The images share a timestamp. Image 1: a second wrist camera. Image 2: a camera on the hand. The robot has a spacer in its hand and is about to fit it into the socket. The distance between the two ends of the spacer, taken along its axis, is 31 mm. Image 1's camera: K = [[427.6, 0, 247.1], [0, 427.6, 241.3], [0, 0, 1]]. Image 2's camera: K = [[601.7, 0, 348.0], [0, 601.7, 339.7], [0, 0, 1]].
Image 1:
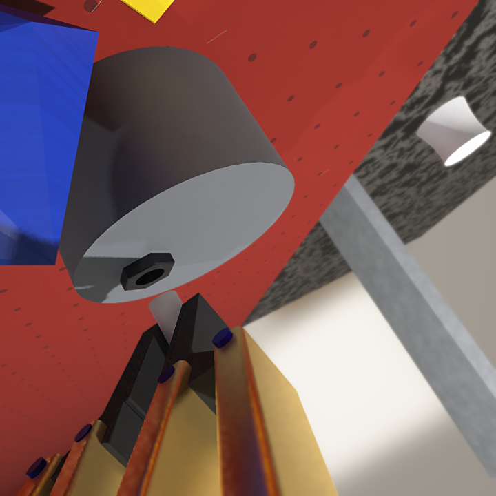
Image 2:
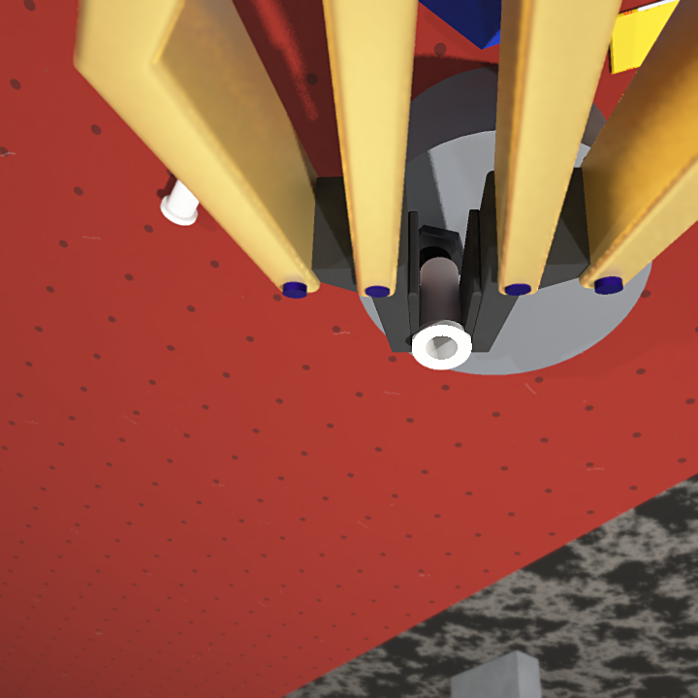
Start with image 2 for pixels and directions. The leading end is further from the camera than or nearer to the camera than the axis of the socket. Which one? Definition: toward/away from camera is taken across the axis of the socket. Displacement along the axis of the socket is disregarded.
Nearer
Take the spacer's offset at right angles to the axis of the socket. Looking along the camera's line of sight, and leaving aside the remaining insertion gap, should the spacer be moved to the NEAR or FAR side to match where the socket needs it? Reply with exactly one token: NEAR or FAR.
FAR
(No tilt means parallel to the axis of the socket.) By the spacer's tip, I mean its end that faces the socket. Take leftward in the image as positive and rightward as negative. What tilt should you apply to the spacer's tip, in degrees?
-3°
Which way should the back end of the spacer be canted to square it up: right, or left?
It should be canted left.
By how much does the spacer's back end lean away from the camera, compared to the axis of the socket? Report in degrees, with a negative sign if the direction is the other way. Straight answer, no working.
0
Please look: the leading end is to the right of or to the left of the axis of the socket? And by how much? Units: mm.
Right, 1.9 mm
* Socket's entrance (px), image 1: (150, 277)
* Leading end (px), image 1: (162, 299)
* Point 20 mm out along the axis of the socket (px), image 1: (174, 326)
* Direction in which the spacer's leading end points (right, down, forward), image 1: [-0.52, -0.79, 0.31]
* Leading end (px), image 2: (439, 273)
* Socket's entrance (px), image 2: (432, 262)
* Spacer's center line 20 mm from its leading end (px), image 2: (440, 319)
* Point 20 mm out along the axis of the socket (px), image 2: (430, 304)
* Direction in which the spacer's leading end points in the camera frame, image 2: [0.09, -0.66, 0.75]
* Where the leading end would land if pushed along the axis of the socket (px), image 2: (440, 252)
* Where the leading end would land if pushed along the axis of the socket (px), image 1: (149, 273)
